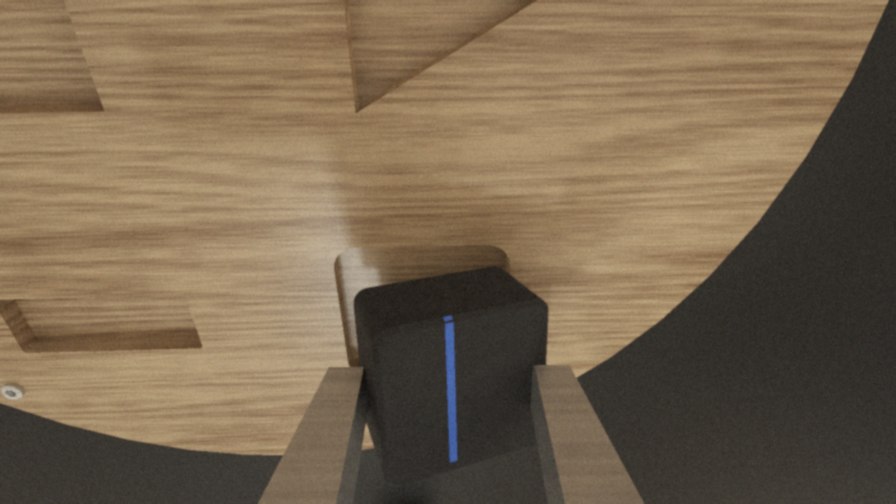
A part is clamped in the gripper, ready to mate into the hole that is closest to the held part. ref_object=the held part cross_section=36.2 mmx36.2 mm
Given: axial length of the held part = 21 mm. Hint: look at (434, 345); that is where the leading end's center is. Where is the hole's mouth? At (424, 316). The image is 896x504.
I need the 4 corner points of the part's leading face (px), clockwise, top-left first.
(355, 291), (501, 267), (499, 389), (369, 423)

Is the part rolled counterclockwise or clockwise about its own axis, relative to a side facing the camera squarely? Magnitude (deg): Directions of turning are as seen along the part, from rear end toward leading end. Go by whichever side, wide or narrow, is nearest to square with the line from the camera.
27° clockwise

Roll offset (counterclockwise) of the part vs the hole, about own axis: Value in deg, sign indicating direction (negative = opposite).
-1

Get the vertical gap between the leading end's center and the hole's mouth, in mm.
8.6

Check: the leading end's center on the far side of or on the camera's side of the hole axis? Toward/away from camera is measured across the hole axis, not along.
Far side

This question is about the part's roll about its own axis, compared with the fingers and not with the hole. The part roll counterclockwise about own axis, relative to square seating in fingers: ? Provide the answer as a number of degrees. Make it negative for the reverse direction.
+1

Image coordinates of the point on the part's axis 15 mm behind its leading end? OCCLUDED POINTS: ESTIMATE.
(458, 380)

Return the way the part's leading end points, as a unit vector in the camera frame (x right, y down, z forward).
[-0.35, -0.31, 0.89]

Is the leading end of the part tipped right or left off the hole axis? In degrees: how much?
18° left

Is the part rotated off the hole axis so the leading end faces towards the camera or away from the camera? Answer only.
Away

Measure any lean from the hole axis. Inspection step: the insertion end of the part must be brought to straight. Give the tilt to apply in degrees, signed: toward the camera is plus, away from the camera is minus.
12°

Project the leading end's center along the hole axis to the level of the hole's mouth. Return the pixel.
(434, 322)

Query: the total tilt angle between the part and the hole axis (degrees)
22
